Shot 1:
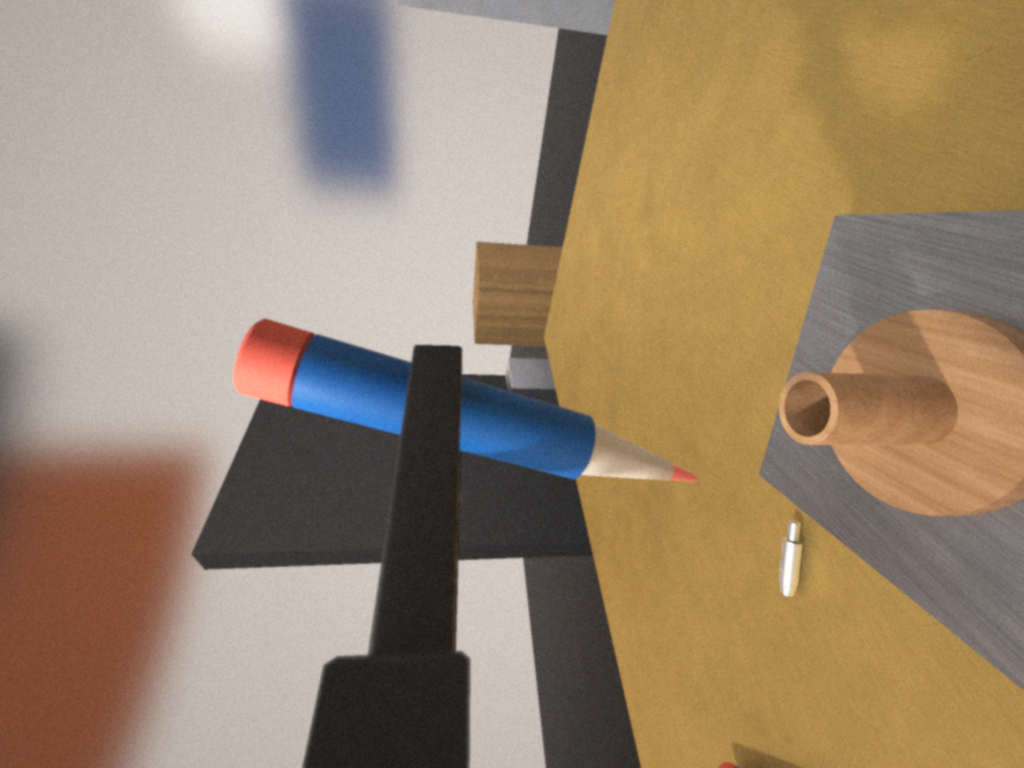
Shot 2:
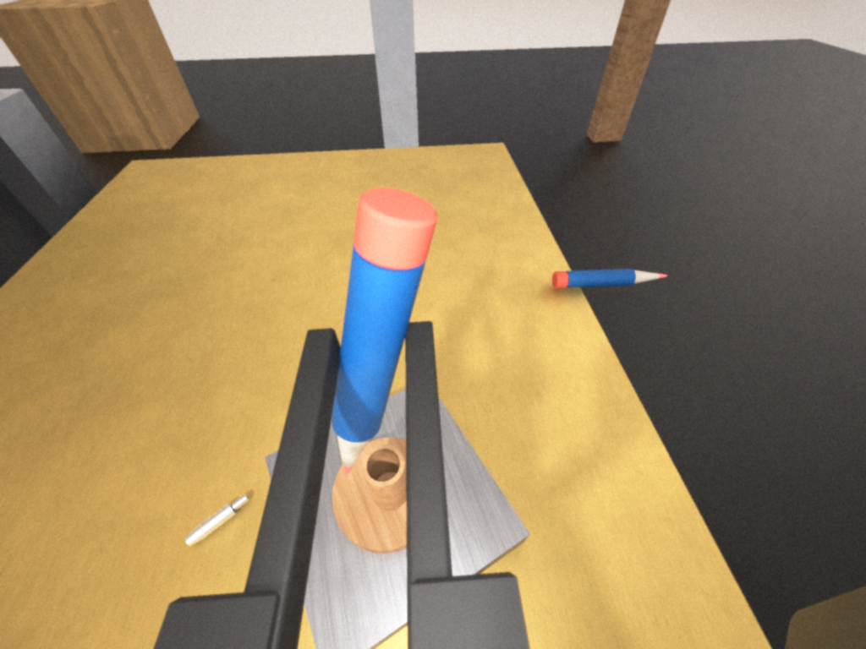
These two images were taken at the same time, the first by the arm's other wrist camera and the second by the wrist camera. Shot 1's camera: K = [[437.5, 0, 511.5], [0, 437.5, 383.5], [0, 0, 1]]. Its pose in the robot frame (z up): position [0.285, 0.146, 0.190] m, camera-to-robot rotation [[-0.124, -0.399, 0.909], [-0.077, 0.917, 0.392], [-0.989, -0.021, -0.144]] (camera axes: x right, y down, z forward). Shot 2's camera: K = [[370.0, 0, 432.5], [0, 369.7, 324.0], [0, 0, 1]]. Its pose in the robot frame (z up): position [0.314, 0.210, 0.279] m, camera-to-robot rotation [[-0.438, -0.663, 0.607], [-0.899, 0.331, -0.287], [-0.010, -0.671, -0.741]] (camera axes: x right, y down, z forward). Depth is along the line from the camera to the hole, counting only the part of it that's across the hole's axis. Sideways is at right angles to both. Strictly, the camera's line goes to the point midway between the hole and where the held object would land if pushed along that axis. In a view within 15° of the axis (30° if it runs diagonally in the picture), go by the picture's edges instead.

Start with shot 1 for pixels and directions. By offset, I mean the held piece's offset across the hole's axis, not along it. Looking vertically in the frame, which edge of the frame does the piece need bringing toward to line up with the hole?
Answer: The top edge
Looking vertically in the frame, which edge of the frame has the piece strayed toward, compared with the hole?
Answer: The bottom edge
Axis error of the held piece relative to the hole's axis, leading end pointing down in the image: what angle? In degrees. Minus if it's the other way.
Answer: 14
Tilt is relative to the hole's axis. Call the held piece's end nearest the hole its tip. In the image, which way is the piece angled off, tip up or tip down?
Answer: Tip down
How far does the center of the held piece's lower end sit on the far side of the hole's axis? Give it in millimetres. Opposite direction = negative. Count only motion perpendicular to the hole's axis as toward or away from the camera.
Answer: -3
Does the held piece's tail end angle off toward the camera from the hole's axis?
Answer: Yes
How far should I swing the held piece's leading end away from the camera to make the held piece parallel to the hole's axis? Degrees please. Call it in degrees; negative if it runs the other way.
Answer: -8
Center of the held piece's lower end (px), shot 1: (695, 478)
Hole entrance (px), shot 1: (806, 408)
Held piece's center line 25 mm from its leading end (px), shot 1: (623, 458)
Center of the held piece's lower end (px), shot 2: (346, 472)
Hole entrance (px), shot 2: (383, 464)
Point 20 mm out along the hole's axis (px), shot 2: (379, 449)
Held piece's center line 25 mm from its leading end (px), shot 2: (352, 441)
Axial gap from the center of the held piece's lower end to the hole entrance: 42 mm
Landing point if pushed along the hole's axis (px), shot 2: (361, 502)
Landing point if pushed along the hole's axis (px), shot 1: (819, 477)
